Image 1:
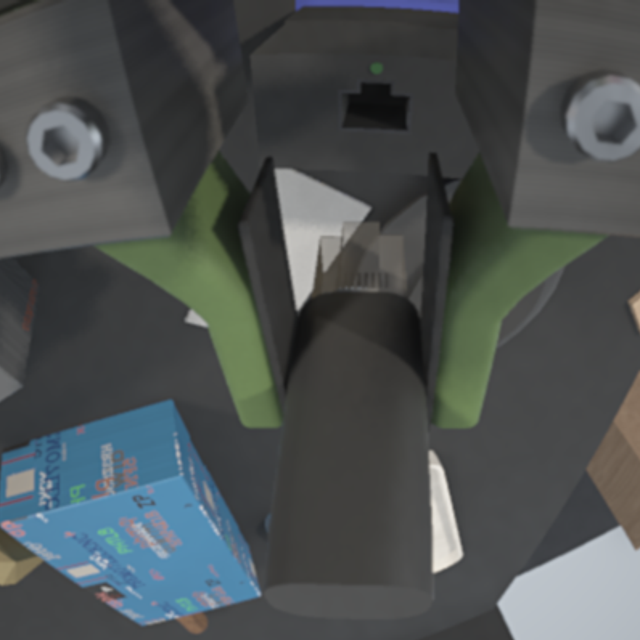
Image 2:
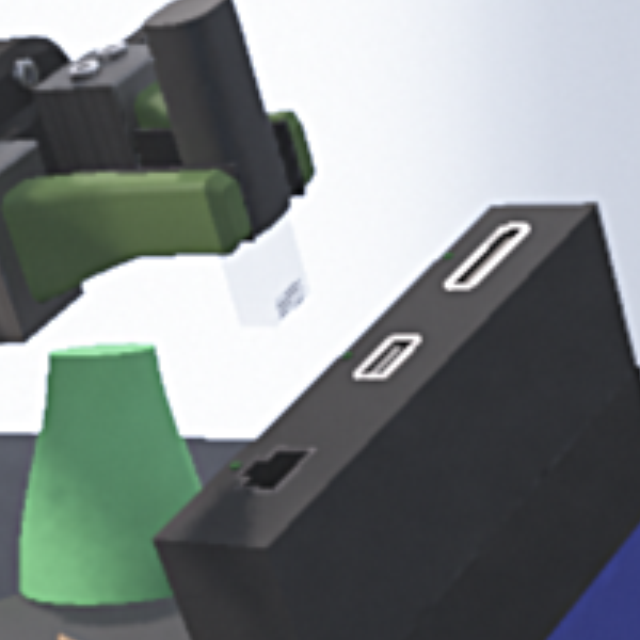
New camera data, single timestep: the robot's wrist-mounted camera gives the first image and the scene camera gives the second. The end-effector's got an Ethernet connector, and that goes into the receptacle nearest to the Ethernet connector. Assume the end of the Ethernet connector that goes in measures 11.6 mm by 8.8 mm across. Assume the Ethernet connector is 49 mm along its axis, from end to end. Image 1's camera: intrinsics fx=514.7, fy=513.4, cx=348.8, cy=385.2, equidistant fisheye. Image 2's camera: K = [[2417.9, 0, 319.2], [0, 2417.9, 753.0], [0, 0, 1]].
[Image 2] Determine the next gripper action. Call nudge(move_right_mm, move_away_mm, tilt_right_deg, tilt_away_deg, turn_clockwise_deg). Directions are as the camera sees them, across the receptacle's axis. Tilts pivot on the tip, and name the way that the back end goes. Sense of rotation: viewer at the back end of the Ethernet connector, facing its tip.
nudge(-8.1, 7.8, -2, -1, 3)
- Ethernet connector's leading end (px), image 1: (362, 253)
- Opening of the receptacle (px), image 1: (375, 111)
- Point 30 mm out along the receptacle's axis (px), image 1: (366, 186)
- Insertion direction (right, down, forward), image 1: [0.08, -0.76, 0.64]
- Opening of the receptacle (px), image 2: (276, 469)
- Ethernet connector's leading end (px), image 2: (276, 311)
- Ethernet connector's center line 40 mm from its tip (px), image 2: (204, 65)
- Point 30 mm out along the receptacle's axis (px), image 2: (220, 308)
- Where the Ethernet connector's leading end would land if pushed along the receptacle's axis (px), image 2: (330, 473)
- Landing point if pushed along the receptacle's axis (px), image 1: (371, 165)
